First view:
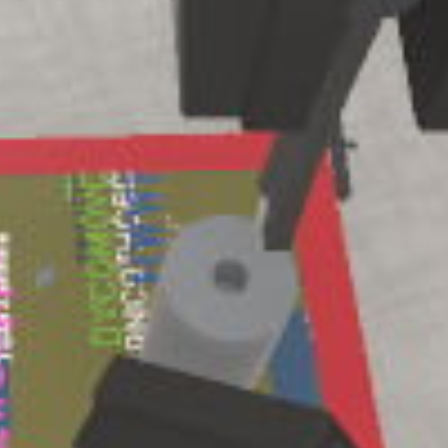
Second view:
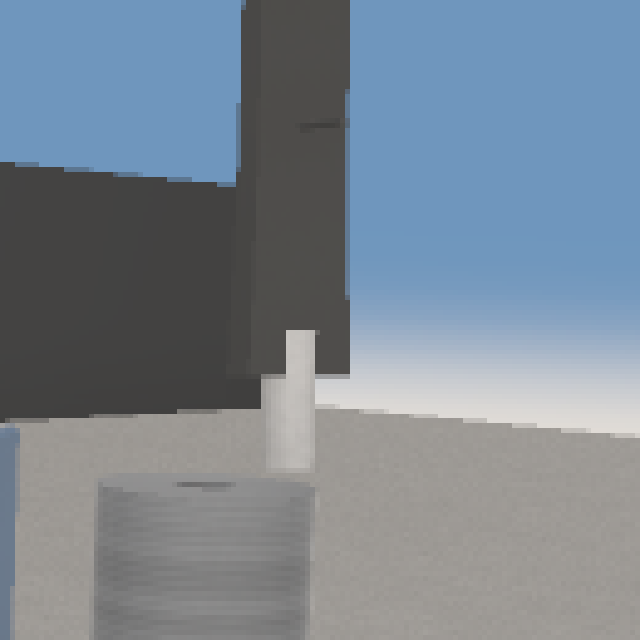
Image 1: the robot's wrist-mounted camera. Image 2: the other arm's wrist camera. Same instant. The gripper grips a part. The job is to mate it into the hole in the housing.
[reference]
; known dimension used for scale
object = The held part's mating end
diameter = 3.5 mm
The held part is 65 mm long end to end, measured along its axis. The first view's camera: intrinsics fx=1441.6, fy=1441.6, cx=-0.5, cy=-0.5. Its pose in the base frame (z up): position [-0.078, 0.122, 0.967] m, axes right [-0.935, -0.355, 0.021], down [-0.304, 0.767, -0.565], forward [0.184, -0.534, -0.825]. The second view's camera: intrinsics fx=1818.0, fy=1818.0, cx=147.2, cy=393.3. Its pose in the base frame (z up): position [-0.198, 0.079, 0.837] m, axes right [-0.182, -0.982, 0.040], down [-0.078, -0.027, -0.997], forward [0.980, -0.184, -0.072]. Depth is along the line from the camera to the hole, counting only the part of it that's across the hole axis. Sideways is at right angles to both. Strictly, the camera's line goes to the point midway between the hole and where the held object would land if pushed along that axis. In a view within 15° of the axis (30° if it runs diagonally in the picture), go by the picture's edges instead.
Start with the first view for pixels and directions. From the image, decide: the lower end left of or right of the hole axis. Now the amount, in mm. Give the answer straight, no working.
right, 1.9 mm
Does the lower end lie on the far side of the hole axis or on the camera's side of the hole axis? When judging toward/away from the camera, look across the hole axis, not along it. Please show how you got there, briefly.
The first view: lower end at (264, 239), hole at (230, 276)
The second view: lower end at (286, 467), hole at (205, 485)
Let g be the gap along the axis, d the offset away from the first view's camera, and s the offset to the right in the first view
s ≈ 1.9 mm
In the first view it looks 5.1 mm out along the axis: 0.43 g + 0.9 d - 0.01 s = 5.1
In the second view it looks 1.3 mm out along the axis: 0.99 g + 0.02 d - 0.12 s = 1.3
Solving: g = 1.4 mm, d = 5.0 mm
Answer: far side
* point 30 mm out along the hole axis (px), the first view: (281, 141)
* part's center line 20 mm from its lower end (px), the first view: (296, 153)
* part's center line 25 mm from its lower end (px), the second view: (294, 79)
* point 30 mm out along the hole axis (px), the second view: (225, 23)
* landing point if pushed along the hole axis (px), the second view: (285, 490)
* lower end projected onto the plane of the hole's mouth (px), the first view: (262, 245)
